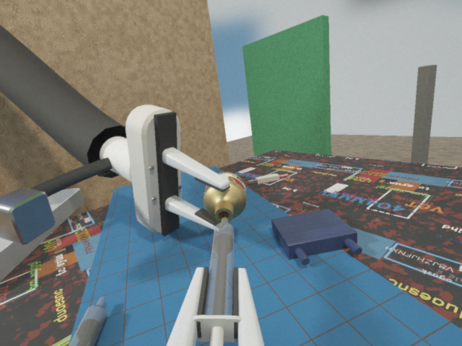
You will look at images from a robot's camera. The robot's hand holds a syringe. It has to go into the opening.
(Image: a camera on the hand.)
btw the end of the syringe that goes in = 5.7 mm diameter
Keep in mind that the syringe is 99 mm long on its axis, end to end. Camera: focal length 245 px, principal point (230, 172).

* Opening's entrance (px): (223, 215)
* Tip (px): (224, 219)
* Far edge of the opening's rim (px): (223, 220)
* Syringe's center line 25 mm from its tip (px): (223, 241)
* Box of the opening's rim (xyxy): [218, 211, 229, 220]
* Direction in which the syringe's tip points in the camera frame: [0.02, -0.39, 0.92]
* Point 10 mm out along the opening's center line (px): (223, 223)
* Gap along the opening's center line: 11.3 mm
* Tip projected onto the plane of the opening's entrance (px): (225, 211)
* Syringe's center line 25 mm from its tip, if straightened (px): (223, 241)

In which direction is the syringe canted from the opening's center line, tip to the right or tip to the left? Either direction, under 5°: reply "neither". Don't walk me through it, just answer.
neither

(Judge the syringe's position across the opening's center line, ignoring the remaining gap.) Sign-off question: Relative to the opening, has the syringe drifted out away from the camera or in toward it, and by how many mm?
In toward the camera, 4.0 mm

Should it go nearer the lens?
No

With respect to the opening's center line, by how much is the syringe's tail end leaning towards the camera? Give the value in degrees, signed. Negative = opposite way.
0
